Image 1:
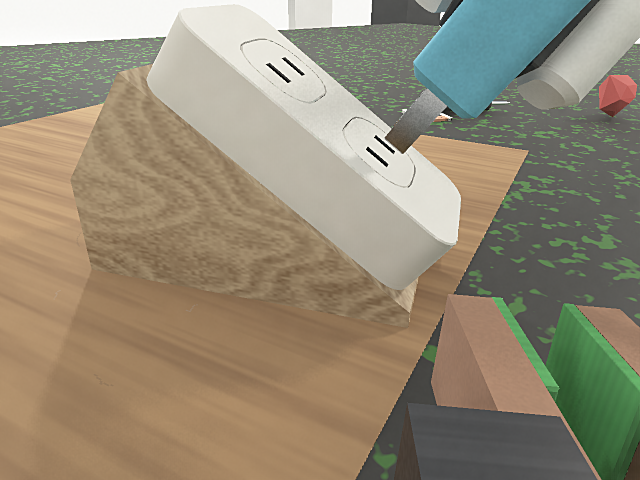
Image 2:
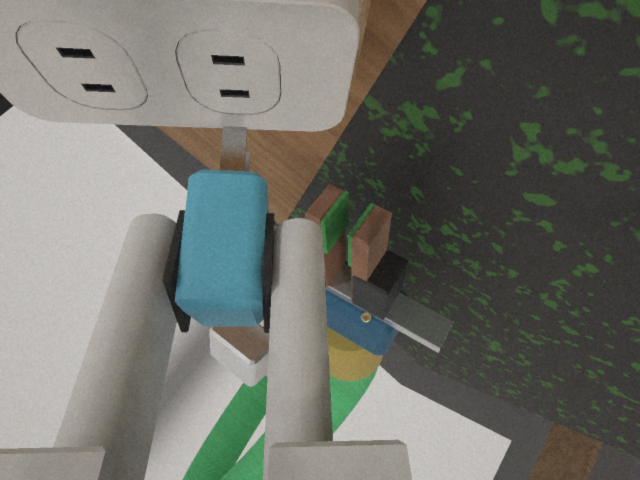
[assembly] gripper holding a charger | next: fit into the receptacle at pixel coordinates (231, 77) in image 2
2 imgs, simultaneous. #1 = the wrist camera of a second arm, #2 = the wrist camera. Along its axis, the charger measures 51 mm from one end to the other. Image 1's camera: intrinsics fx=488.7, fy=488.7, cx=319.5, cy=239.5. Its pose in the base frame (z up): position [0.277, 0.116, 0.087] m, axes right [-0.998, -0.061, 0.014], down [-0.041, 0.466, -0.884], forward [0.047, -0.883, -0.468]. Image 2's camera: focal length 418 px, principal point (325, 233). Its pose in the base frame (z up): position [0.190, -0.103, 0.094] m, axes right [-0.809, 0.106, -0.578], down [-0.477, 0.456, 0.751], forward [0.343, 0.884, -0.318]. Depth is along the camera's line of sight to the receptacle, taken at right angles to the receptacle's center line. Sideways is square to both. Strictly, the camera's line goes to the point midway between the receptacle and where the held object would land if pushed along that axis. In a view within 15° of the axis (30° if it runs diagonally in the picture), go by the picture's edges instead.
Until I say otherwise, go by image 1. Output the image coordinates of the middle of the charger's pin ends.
(397, 139)
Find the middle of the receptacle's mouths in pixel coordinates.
(381, 150)
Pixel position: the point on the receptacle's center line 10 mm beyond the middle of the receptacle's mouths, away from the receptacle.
(403, 125)
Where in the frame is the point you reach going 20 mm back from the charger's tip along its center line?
(451, 78)
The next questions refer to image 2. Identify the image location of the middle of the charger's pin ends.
(237, 139)
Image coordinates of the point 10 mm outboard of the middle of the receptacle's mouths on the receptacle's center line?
(229, 109)
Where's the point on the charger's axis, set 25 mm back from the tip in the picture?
(231, 220)
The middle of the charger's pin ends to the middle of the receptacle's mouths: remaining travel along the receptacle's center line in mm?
9.9 mm
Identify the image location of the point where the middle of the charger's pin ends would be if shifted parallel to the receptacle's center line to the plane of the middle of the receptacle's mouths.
(239, 110)
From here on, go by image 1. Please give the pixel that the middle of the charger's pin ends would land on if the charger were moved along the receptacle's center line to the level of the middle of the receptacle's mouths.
(373, 166)
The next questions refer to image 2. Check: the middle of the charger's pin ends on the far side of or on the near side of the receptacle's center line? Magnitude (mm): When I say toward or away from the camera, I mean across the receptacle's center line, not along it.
13.8 mm to the far side
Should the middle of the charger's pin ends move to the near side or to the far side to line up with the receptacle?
Near side
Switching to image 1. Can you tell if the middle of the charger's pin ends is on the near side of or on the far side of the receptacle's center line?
Near side
